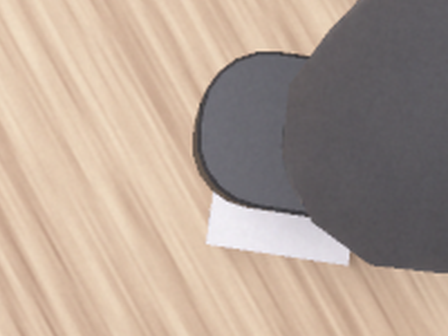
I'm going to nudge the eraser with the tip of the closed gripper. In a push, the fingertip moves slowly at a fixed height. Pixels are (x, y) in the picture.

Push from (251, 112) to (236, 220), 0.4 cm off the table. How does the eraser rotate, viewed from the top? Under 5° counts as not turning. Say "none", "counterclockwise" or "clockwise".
counterclockwise
